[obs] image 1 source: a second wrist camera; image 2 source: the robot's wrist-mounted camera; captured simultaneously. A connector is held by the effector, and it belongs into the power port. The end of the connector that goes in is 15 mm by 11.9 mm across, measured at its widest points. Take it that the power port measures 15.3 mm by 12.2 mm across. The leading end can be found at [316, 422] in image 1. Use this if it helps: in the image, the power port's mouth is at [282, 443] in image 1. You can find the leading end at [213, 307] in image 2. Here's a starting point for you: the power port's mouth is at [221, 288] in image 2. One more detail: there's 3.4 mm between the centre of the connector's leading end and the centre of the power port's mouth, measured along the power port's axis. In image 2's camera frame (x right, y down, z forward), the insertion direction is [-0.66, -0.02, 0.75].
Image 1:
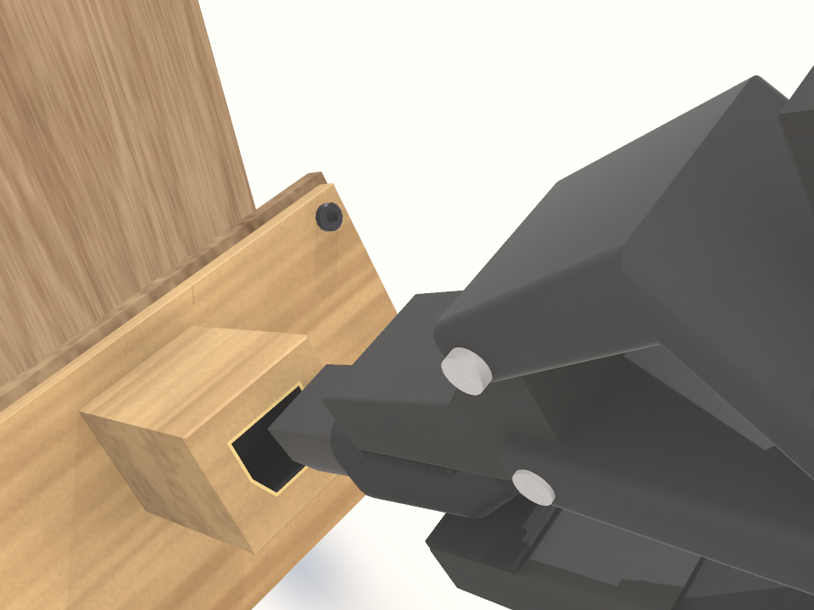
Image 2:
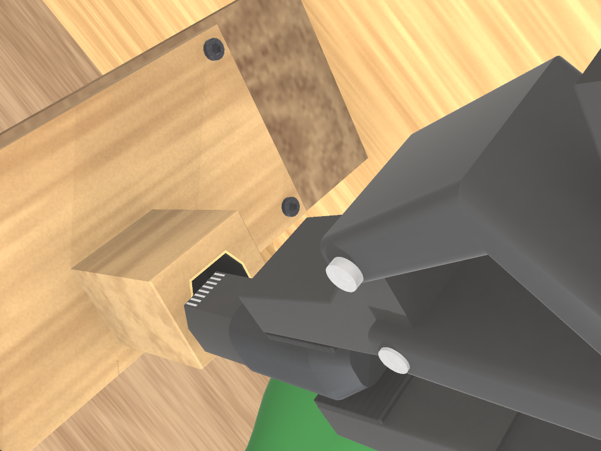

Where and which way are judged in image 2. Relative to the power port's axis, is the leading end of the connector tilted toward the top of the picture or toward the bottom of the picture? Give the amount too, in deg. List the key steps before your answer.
Leading end at [213, 307]
10 mm back along its center line: [242, 315]
If it were straight, that would be at [240, 312]
The difference has a component of 2.1 px toward the bottom of the picture
At about 4.89 px/mm, that's 2.1 / 4.89 = 0.4 mm
Its back end leans asin(0.4 / 10) = 2° that way, so its leading end points toward the top of the picture
Answer: Up, 2 deg

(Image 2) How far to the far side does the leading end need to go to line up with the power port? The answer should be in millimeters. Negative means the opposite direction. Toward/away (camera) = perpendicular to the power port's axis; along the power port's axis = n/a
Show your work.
Image 2: leading end at [213, 307], power port at [221, 288]
Image 1: leading end at [316, 422], power port at [282, 443]
Let g be the gap along the axis, d the offset away from image 2's camera, and s the offset downward in image 2
s ≈ 4.3 mm
In image 2 it looks -1.0 mm out along the axis: 0.58 g + 0.81 d - 0.02 s = -1.0
In image 1 it looks 4.6 mm out along the axis: 0.57 g - 0.82 d - 0.06 s = 4.6
Solving: g = 3.4 mm, d = -3.6 mm
Answer: 3.6

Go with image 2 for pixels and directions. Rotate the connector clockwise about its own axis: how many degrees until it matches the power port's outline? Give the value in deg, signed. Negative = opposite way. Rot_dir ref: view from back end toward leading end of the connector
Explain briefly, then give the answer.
Across its leading end, its midline runs from [190, 332] to [235, 283]
Matched to the power port, that would run from [188, 329] to [236, 286]
So it's rolled about 7° counterclockwise
Answer: 7

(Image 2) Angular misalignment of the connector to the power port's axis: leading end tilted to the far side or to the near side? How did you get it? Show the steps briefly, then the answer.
If it were straight, the connector would be seen about 35° from end-on
It's seen about 38° from end-on
Its back end leans 38 - 35 = 3° to the far side, so its leading end points to the near side
Answer: Near side

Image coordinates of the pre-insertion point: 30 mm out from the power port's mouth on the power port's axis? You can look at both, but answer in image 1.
[403, 470]

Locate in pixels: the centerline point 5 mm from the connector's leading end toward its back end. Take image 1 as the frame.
[334, 423]

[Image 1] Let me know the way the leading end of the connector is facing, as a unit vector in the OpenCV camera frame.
[-0.63, 0.03, 0.78]

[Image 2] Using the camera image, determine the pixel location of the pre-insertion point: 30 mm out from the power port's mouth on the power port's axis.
[310, 302]

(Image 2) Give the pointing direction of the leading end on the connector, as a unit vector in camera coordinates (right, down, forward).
[-0.69, -0.07, 0.72]

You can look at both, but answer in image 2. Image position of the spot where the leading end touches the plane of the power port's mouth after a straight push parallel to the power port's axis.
[204, 305]

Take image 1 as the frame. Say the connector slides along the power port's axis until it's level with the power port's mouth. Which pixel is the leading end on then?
[305, 419]
